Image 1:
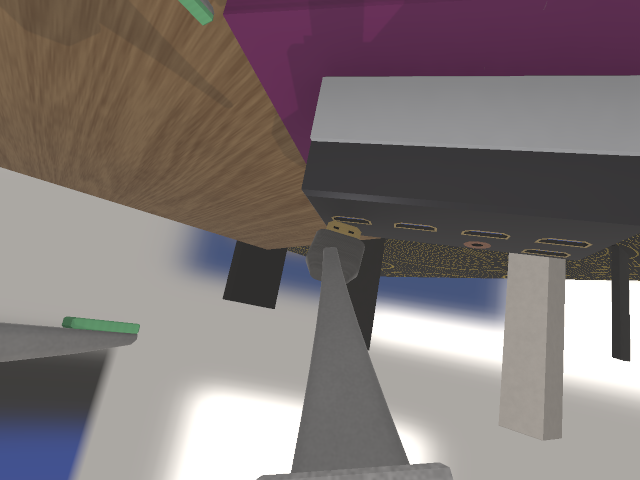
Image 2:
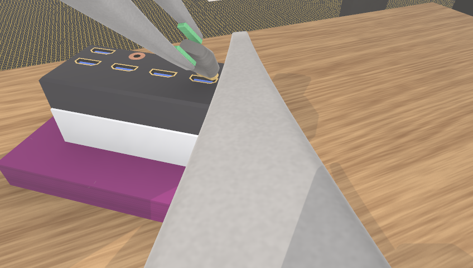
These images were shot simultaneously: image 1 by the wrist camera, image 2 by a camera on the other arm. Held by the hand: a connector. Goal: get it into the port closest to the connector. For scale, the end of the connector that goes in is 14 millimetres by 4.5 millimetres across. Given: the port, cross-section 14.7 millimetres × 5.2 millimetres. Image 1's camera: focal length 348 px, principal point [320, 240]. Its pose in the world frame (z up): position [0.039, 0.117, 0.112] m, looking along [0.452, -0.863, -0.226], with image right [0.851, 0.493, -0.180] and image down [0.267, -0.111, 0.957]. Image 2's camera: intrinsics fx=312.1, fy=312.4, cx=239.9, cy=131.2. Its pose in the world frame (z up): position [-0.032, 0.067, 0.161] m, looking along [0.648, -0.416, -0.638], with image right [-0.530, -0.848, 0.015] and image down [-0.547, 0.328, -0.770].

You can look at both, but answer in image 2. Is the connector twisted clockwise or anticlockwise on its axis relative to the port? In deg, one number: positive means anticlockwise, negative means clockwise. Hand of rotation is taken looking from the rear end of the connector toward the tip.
-14
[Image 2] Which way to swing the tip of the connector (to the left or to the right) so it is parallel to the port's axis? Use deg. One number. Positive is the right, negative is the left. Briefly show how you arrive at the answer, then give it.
Tip at [206, 74]
20 mm back along its center line: [196, 56]
If it were straight, that would be at [204, 40]
The difference has a component of 8.5 px to the left
At about 1.94 px/mm, that's 8.5 / 1.94 = 4.4 mm
Its rear end leans asin(4.4 / 20) = 13° that way, so its tip points to the right
Final answer: -13
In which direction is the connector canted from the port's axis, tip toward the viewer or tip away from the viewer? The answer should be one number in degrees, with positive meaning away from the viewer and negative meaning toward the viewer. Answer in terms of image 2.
32
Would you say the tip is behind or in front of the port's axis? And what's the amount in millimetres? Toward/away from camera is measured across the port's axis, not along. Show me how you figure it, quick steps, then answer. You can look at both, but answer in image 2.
Image 2: tip at [206, 74], port at [203, 79]
Image 1: tip at [344, 227], port at [351, 220]
Let g be the gap along the axis, d the offset away from image 2's camera, and s the offset to the right in image 2
s ≈ 2.1 mm
In image 2 it looks 2.7 mm out along the axis: 0.87 g + 0.5 d = 2.7
In image 1 it looks -2.0 mm across the axis (right is positive): 0.54 d - 0.84 s = -2.0
Solving: g = 3.4 mm, d = -0.4 mm
Final answer: 0.4 mm in front
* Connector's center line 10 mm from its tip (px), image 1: [339, 243]
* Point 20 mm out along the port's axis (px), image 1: [343, 267]
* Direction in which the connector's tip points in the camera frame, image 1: [0.26, -0.64, 0.72]
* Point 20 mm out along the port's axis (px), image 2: [200, 46]
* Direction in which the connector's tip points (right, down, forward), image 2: [0.14, 0.29, 0.95]
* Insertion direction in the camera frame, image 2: [-0.01, 0.77, 0.64]
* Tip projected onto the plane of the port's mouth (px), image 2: [206, 79]
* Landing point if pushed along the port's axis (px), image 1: [346, 219]
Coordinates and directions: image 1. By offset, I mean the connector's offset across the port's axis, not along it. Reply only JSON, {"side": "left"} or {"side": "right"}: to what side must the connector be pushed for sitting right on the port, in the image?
{"side": "right"}
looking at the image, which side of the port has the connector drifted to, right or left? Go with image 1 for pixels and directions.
left
